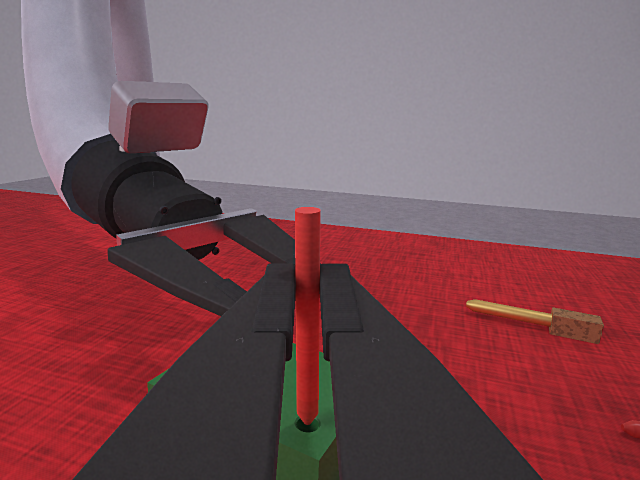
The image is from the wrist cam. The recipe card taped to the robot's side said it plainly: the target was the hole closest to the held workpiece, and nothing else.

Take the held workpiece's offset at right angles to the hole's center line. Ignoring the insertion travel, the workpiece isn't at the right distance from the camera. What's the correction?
Move it farther from the camera.
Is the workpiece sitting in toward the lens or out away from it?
in
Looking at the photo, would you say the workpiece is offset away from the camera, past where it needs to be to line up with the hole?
No
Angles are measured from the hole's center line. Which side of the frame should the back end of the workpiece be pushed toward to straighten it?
Right
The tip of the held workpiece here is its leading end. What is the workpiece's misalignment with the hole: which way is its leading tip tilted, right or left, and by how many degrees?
Right, 2 degrees
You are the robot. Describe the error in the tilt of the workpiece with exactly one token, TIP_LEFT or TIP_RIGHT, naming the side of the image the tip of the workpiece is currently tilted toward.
TIP_RIGHT
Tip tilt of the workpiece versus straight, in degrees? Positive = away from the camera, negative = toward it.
+2°
